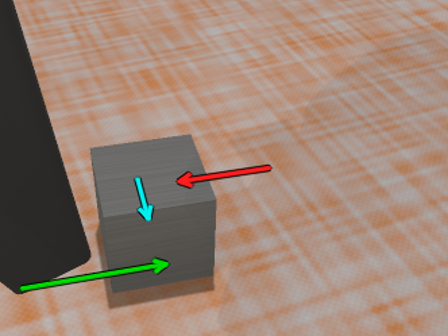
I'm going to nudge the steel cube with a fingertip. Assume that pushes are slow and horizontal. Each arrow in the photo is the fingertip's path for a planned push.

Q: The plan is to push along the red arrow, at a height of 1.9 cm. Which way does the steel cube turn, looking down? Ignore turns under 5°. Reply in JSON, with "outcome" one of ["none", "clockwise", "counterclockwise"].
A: {"outcome": "counterclockwise"}
